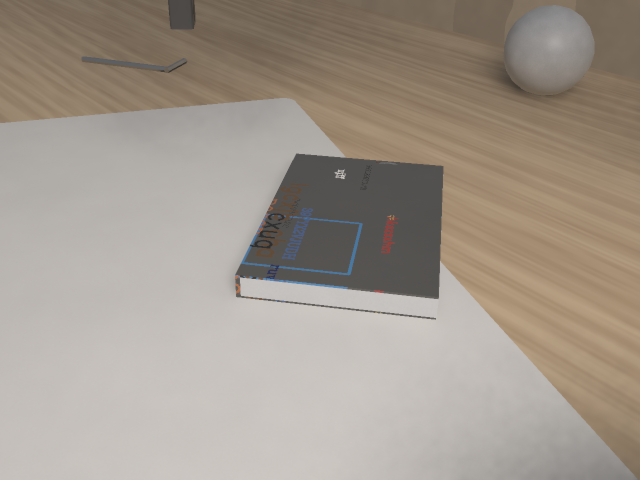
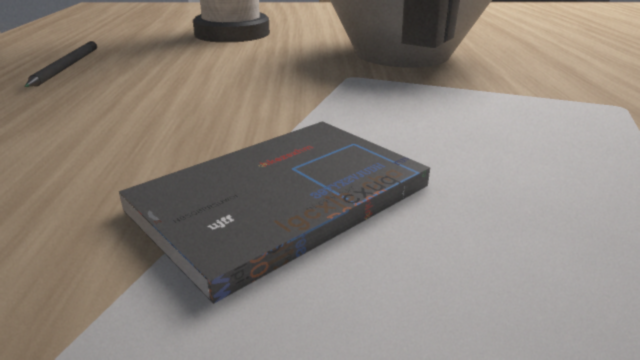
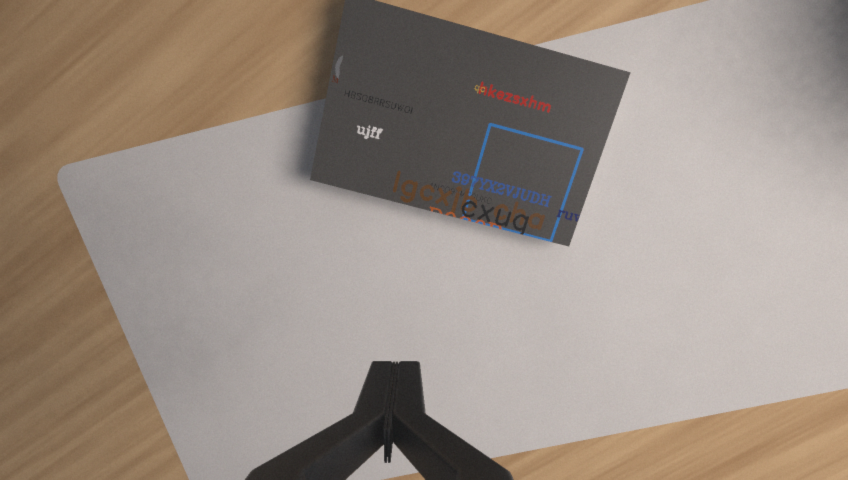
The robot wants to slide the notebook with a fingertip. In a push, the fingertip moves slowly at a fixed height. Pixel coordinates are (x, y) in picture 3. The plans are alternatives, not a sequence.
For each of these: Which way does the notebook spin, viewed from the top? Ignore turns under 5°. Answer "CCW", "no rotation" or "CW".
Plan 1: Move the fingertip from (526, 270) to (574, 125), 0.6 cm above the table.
CCW
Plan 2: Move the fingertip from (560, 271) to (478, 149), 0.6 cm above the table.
CCW
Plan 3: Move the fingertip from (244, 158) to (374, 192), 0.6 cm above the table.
CCW
